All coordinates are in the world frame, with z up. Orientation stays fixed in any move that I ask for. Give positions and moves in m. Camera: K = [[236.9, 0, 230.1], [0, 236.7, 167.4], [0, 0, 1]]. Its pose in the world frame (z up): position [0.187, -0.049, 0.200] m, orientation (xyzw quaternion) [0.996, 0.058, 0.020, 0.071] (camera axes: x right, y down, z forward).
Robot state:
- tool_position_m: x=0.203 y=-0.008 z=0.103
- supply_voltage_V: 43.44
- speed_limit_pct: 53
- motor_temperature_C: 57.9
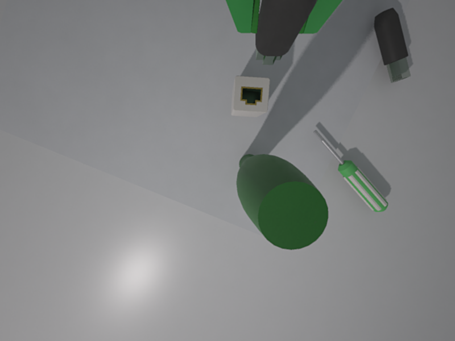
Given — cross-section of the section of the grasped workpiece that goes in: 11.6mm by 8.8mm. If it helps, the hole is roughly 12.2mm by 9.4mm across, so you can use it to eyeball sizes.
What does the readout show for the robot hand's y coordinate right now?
-0.008 m

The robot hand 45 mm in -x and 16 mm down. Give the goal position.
x=0.158 y=-0.008 z=0.087
